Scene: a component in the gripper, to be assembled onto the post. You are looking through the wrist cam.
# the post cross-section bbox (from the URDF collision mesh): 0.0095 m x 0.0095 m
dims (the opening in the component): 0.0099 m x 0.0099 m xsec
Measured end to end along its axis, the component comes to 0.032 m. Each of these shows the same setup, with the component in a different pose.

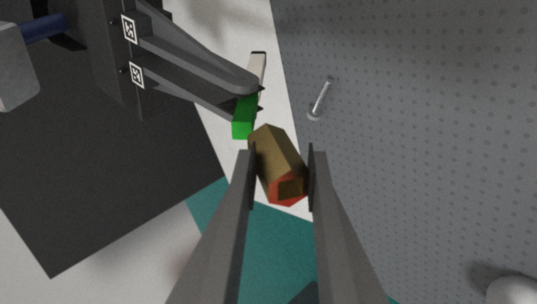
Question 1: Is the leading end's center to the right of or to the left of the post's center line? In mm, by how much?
right, 11.4 mm
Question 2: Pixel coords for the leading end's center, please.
(265, 140)
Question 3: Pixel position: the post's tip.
(241, 131)
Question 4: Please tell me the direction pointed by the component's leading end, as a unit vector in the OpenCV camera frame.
[-0.29, -0.58, 0.76]

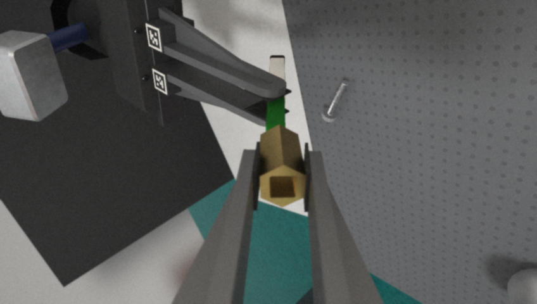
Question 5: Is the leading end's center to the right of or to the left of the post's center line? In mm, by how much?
right, 1.7 mm
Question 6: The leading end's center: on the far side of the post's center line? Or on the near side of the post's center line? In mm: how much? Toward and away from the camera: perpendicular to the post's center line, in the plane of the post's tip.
near side, 1.2 mm
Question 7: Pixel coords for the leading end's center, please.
(278, 143)
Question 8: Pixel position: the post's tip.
(275, 133)
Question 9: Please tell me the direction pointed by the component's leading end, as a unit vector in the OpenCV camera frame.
[-0.02, -0.51, 0.86]

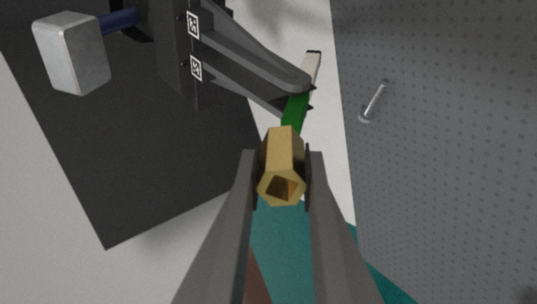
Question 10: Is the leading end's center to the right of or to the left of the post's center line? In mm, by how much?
left, 1.5 mm
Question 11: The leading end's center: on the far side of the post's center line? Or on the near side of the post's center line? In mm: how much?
far side, 0.9 mm
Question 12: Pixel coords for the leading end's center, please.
(282, 142)
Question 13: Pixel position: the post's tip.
(290, 128)
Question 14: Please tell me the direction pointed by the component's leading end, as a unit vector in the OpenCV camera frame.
[0.04, -0.55, 0.84]

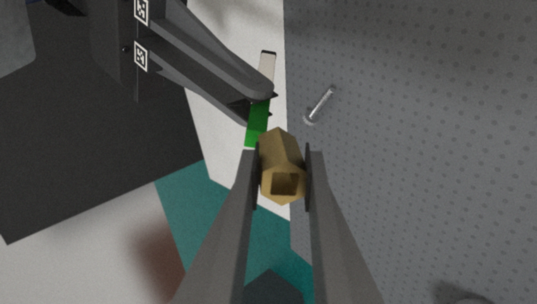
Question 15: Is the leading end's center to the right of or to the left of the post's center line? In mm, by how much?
right, 9.6 mm
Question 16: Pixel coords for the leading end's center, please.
(275, 145)
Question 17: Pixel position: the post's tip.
(255, 139)
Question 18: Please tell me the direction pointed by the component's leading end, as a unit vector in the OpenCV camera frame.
[-0.08, -0.45, 0.89]

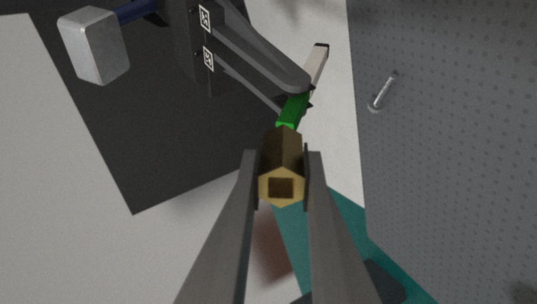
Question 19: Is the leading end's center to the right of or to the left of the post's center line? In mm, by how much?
right, 1.5 mm
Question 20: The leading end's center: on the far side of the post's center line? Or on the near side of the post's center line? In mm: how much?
near side, 9.6 mm
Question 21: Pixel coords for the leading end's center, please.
(282, 142)
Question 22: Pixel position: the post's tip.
(284, 130)
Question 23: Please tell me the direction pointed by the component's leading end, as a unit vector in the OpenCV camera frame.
[0.05, -0.54, 0.84]

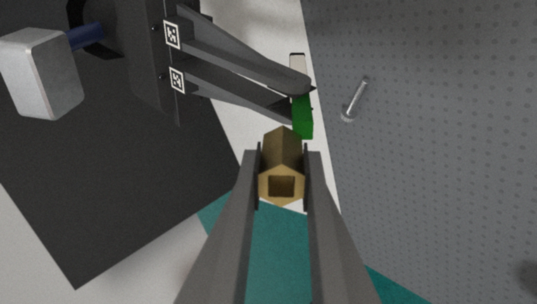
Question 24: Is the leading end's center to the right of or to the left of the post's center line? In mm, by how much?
left, 9.4 mm
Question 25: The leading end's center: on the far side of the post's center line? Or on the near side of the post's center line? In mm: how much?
far side, 3.5 mm
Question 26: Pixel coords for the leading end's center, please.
(282, 144)
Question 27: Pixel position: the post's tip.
(302, 130)
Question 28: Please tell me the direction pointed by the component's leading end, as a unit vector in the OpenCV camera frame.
[0.05, -0.50, 0.86]

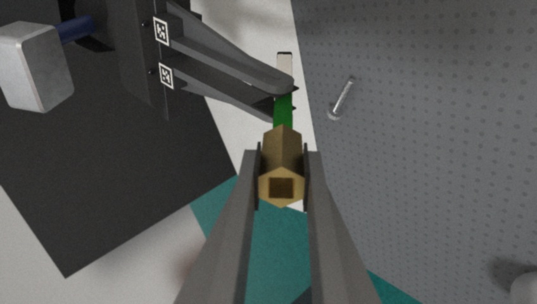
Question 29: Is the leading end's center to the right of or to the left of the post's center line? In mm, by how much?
0.0 mm
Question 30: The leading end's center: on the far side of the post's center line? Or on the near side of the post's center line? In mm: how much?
0.0 mm
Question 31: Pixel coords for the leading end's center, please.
(282, 142)
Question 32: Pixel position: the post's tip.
(282, 130)
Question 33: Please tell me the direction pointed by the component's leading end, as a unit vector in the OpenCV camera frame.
[0.05, -0.54, 0.84]

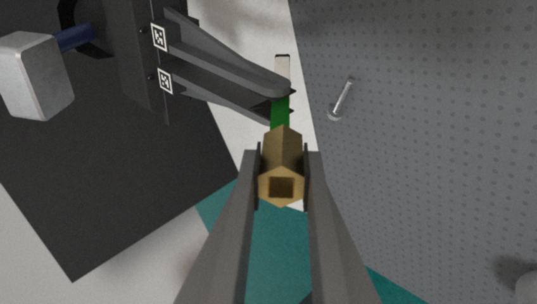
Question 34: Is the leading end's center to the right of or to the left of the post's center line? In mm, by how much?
right, 1.6 mm
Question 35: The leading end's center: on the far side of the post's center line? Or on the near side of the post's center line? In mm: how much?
near side, 1.4 mm
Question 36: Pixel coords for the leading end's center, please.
(282, 143)
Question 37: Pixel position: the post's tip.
(279, 133)
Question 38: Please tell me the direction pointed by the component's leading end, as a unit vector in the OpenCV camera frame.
[0.06, -0.53, 0.85]
